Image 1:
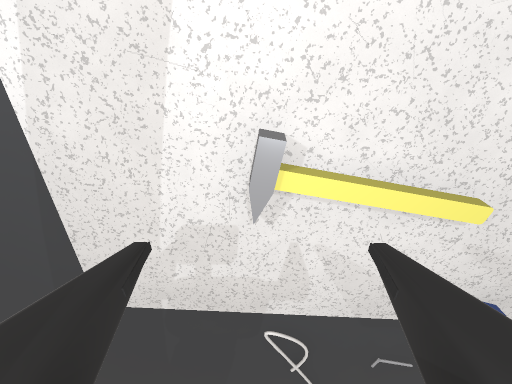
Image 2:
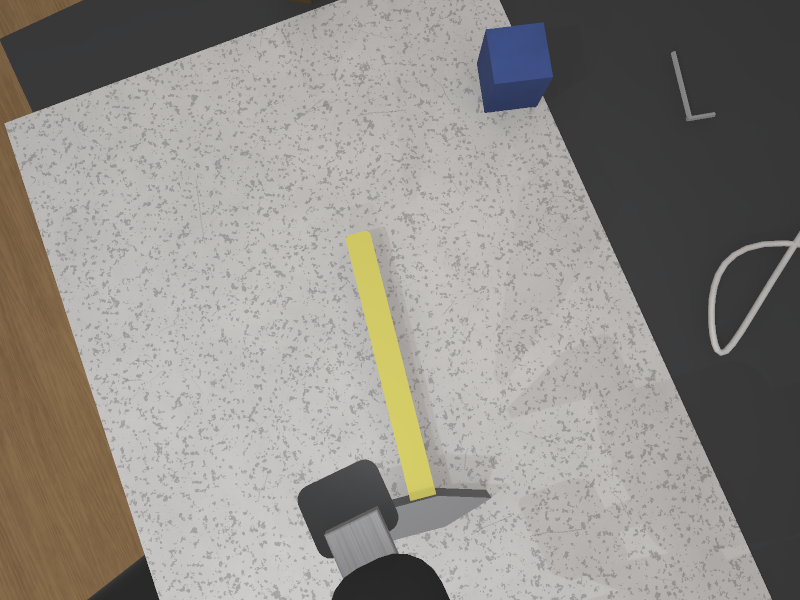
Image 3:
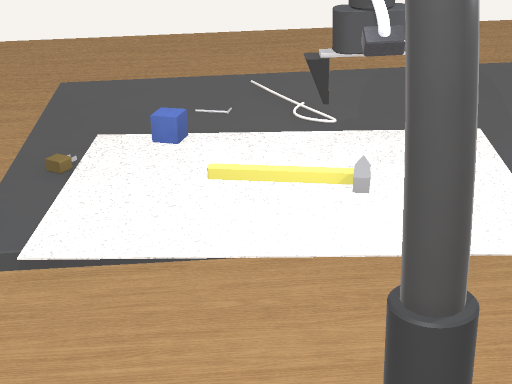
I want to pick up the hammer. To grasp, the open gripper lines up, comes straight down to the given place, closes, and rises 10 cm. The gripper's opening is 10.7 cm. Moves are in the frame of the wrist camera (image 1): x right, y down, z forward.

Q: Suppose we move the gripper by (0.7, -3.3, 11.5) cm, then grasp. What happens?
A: A finger hits the hammer on the way in.
